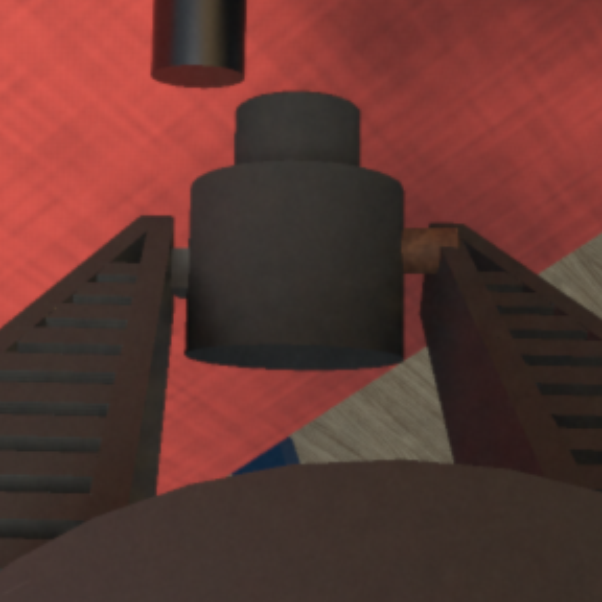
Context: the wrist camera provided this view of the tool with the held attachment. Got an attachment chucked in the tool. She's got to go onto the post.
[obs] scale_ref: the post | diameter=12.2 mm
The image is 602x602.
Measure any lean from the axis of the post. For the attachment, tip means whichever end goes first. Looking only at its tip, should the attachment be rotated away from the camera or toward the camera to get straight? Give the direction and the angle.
Toward the camera, 6.8°
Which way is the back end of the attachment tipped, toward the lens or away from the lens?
Toward the lens
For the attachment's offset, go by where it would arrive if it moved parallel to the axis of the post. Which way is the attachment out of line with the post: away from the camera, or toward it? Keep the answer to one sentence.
It is out of line away from the camera.
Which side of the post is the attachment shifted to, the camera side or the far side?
The far side, 6.7 mm.
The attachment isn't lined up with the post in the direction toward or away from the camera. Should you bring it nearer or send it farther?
Nearer
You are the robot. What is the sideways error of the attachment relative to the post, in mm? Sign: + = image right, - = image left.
+13.3 mm
